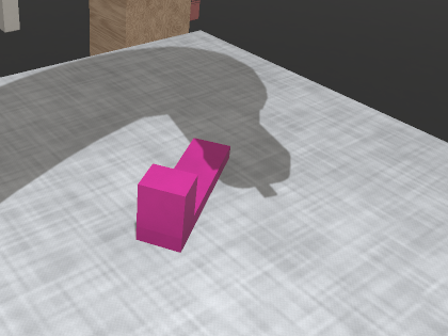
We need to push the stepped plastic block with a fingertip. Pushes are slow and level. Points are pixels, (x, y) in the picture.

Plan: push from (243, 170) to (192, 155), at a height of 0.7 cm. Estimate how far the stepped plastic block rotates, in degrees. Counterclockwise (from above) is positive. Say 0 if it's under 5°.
26

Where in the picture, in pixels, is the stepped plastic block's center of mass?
(180, 192)

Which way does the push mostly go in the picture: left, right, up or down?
left
